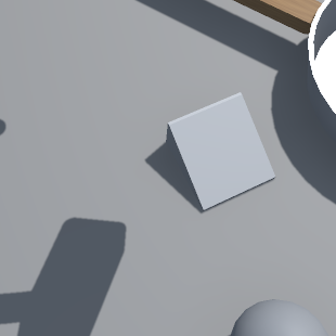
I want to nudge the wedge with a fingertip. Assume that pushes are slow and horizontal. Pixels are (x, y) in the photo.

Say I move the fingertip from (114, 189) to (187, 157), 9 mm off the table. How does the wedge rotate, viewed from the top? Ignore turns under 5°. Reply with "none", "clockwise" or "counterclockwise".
none

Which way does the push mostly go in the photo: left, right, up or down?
right
